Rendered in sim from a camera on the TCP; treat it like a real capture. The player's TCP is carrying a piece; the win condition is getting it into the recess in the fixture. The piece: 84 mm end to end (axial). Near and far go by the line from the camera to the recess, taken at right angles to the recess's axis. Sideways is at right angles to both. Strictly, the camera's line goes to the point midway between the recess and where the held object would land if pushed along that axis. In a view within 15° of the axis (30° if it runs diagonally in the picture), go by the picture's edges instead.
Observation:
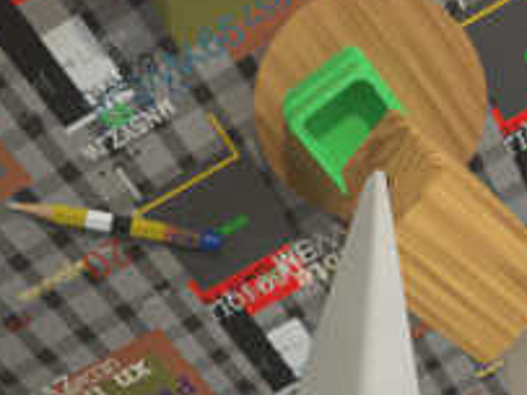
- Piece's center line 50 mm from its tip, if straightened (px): (445, 233)
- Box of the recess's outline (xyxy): [297, 73, 426, 206]
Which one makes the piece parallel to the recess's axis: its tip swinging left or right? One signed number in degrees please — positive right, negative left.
0
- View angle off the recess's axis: 16 degrees
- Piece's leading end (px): (409, 176)
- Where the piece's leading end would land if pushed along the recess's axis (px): (386, 138)
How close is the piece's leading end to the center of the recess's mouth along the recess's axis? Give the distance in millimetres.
Hard to tell at this size: probably 29 to 56 mm. A closer look would help.
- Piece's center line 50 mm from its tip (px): (438, 223)
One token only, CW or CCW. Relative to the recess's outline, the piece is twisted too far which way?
CCW
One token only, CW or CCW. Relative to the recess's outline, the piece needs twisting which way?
CW
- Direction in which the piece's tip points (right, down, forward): [-0.11, -0.35, 0.93]
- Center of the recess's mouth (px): (363, 142)
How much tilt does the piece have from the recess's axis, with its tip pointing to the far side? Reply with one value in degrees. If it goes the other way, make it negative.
4
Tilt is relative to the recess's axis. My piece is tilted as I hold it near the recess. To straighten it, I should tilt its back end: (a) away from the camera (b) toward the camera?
a
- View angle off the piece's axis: 17 degrees
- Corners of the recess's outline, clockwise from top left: (297, 125), (364, 73), (426, 158), (362, 206)
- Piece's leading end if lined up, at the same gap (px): (382, 181)
